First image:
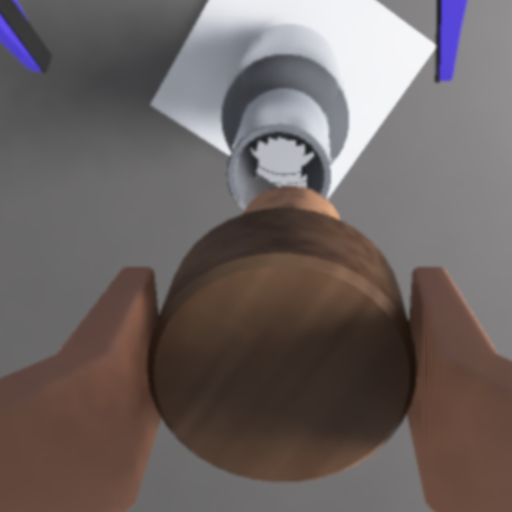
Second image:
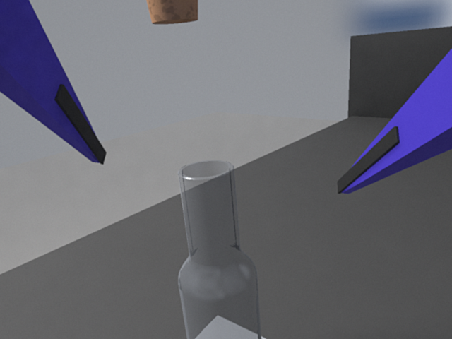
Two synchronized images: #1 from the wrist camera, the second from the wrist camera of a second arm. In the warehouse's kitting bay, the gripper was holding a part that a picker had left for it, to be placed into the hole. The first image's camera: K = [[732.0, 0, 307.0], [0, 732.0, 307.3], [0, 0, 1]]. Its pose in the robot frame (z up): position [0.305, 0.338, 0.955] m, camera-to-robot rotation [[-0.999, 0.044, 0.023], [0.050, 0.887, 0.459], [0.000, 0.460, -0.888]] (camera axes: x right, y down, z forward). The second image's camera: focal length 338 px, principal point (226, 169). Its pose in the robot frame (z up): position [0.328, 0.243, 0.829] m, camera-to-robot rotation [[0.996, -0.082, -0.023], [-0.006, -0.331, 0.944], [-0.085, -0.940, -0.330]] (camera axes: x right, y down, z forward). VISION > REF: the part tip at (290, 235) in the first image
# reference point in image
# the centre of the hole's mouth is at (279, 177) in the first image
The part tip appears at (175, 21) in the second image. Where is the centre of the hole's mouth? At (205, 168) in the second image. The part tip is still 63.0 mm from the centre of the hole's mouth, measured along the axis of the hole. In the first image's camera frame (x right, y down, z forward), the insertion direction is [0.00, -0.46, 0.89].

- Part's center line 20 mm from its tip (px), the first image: (287, 288)
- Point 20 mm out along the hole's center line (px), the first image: (276, 203)
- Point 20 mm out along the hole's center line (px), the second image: (201, 126)
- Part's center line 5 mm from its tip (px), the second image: (173, 7)
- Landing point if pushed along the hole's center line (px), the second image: (194, 176)
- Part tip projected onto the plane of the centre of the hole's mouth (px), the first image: (295, 139)

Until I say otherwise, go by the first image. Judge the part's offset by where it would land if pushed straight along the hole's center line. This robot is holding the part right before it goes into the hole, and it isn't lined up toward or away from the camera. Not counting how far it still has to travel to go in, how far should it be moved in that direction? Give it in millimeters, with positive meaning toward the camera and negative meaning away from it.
-9.8 mm

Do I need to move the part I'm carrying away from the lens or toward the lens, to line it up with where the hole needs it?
I need to move it away from the lens.

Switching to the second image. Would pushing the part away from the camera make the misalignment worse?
No

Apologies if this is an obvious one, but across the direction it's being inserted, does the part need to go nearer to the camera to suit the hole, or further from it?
further

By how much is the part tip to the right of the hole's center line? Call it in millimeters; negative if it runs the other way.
-5.6
